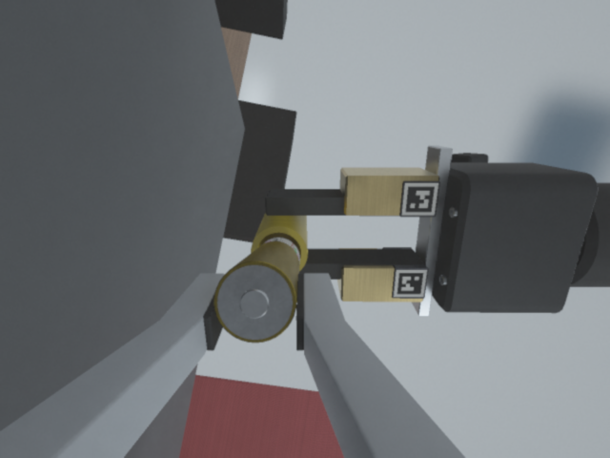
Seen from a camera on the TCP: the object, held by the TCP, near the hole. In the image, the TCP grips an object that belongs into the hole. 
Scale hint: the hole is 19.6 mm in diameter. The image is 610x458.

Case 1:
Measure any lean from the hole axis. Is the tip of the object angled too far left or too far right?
Too far right
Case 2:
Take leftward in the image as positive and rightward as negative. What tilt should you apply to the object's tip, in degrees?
3°
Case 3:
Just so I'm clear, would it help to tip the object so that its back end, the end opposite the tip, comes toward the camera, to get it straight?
No
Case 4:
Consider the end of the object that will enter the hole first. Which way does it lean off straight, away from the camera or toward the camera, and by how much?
Away from the camera, 16°
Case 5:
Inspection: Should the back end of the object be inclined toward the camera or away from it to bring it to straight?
The back end should be inclined 16° away from the camera.
